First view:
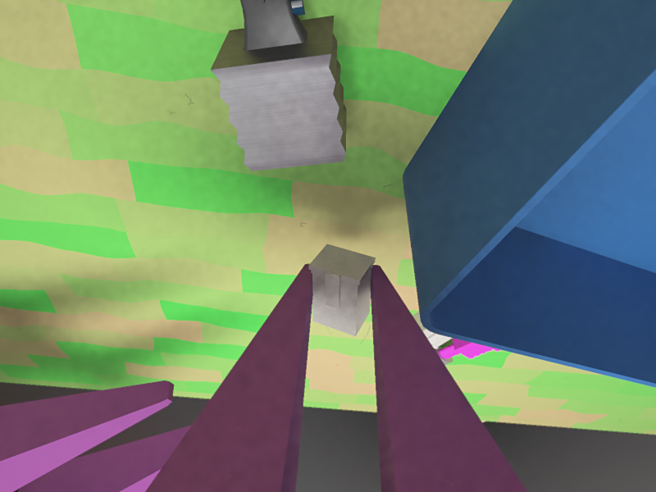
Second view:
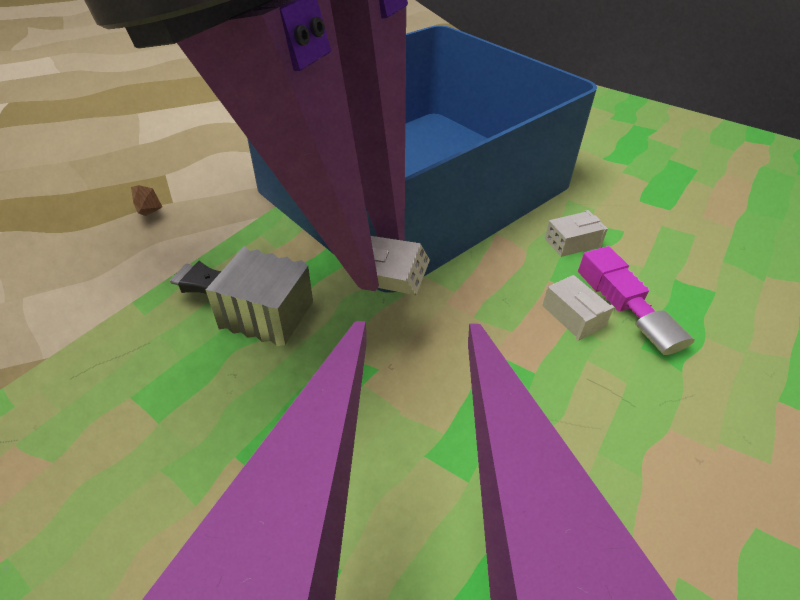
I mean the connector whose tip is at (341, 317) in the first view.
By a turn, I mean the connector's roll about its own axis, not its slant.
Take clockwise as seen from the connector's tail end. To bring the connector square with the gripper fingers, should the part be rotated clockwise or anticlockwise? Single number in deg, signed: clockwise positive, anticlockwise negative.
-24

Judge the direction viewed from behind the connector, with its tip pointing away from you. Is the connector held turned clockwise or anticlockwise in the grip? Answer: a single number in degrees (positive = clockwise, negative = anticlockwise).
24

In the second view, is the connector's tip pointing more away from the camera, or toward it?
toward

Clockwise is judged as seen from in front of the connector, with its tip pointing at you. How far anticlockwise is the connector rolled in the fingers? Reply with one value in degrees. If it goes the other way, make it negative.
24

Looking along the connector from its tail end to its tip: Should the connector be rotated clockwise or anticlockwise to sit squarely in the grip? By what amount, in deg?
anticlockwise, 24 degrees
